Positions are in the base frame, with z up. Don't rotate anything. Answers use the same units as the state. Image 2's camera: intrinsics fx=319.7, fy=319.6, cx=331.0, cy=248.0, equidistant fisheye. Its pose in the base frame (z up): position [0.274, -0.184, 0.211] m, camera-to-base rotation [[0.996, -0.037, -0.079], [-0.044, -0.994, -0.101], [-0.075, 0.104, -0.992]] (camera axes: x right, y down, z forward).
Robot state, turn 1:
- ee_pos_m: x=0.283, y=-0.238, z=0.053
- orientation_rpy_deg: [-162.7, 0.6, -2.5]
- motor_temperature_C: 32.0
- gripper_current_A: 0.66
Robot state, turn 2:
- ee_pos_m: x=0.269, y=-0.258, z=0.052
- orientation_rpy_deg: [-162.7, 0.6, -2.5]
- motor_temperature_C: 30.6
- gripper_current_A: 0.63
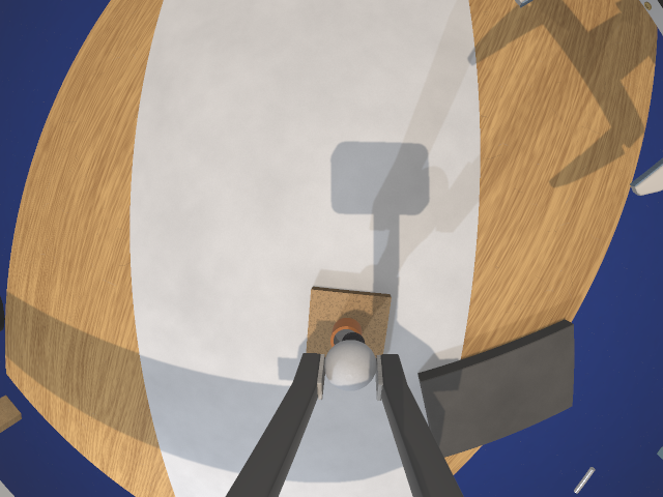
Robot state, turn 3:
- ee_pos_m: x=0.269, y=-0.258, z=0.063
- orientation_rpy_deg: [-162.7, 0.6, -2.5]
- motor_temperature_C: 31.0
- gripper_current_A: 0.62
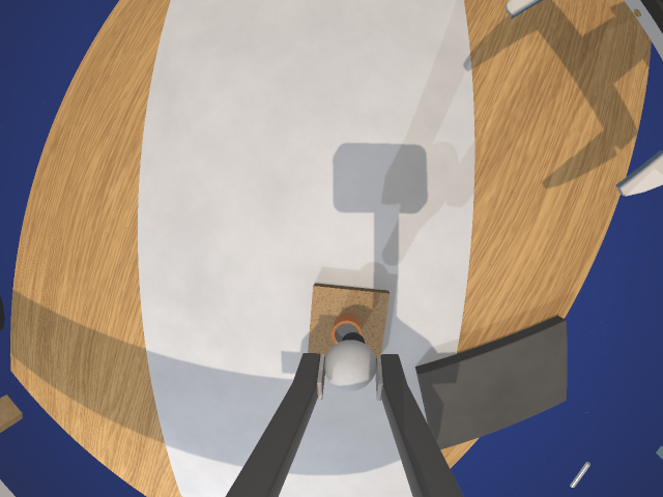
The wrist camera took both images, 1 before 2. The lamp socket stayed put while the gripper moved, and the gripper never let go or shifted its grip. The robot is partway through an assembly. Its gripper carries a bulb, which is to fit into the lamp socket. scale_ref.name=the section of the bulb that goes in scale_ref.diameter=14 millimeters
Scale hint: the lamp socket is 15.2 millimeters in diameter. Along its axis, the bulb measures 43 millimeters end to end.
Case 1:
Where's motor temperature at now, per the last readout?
31.0 C
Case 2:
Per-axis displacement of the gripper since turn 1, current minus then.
x=-0.014, y=-0.020, z=0.010
